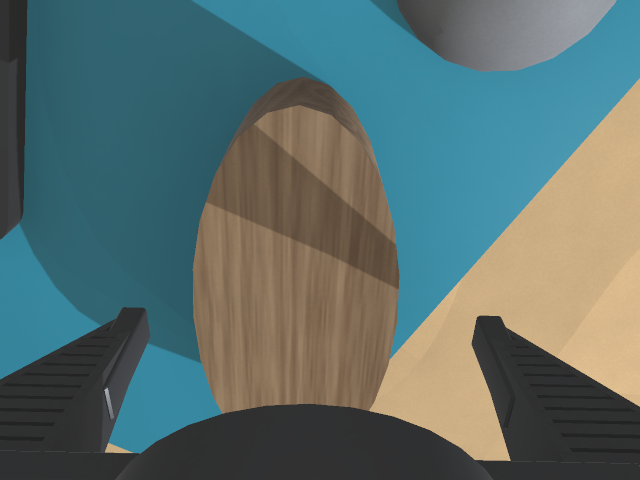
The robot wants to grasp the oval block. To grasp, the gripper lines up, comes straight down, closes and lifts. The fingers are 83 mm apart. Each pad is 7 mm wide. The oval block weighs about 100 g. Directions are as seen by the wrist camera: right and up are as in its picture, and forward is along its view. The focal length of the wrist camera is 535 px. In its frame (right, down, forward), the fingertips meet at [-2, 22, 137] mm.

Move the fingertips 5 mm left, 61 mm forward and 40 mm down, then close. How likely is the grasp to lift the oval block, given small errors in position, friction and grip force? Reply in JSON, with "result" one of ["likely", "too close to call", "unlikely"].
{"result": "unlikely"}
